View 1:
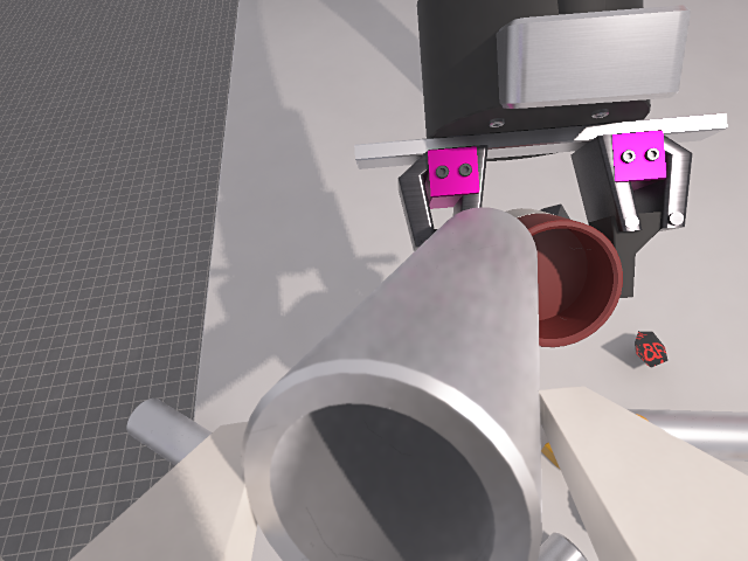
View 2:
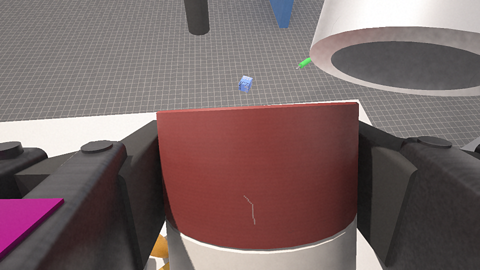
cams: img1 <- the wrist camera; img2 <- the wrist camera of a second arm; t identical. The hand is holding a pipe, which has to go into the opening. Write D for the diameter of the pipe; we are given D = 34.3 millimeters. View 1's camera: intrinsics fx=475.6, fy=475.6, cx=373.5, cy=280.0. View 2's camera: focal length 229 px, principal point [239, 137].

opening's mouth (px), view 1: [557, 286]
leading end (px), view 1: [482, 259]
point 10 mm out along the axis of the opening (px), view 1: [568, 293]
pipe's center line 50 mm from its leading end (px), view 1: [459, 310]
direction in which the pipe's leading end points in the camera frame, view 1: [0.31, -0.28, 0.91]
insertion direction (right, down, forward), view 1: [0.00, -0.24, 0.97]
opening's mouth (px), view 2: [254, 107]
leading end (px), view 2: [400, 70]
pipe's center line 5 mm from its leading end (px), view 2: [409, 43]
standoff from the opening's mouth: 5.5 mm
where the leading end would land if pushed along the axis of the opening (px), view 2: [399, 99]
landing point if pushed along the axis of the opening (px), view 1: [478, 256]

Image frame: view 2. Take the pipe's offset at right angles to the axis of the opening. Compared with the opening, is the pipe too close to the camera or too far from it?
Too close

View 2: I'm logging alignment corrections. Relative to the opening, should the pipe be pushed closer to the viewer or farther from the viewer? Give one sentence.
It should be pushed farther from the viewer.

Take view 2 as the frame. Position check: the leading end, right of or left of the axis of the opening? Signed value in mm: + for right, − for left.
29.4

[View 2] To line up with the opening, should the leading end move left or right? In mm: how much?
left, 29.4 mm

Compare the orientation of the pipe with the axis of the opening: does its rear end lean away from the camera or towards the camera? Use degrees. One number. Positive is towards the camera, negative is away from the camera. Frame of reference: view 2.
-8
